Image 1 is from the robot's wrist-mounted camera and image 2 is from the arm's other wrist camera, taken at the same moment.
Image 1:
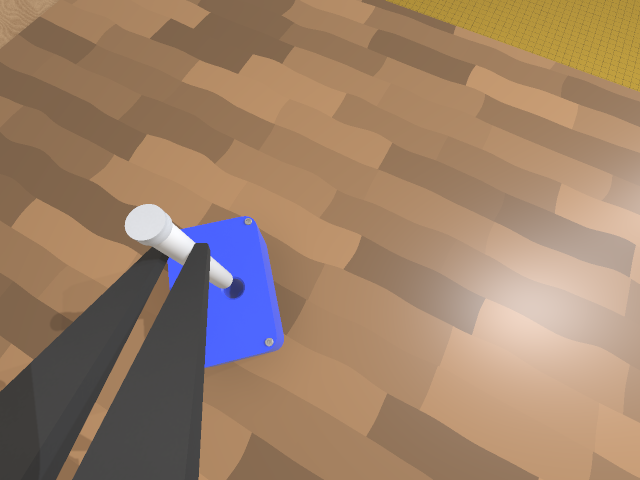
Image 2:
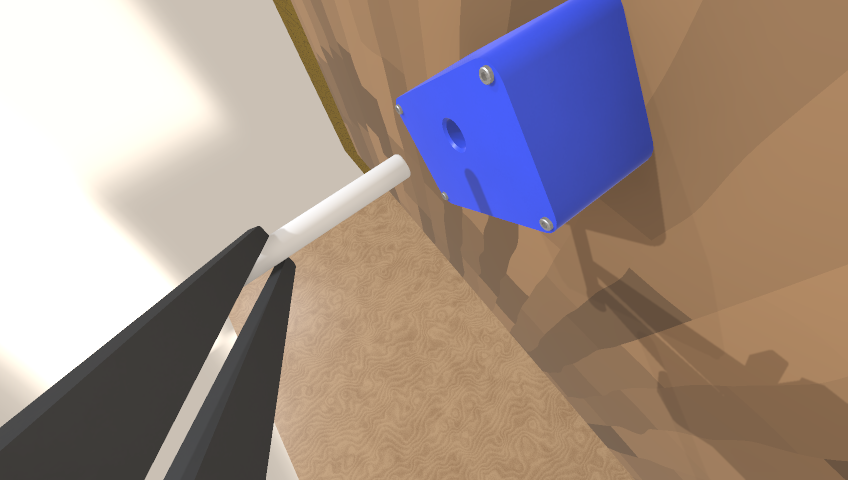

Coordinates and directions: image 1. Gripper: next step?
Shift the grasped sample tube 1.2 mm left. Then slide it straight in.
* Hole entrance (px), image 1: (233, 288)
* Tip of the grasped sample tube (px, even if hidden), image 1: (224, 280)
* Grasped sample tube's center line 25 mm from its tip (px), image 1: (210, 270)
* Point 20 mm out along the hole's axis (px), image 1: (224, 282)
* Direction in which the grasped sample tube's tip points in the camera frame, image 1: [-0.01, 0.34, 0.94]
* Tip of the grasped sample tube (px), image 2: (403, 164)
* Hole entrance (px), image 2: (453, 135)
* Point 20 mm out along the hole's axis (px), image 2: (416, 159)
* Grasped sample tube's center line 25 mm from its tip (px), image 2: (353, 197)
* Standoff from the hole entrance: 25.8 mm
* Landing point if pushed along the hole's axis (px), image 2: (452, 133)
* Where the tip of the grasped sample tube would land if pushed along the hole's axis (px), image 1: (234, 288)
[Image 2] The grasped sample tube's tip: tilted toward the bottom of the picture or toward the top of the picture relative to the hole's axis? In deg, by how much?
0°
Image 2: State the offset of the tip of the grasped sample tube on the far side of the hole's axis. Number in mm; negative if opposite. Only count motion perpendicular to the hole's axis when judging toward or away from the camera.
-0.4
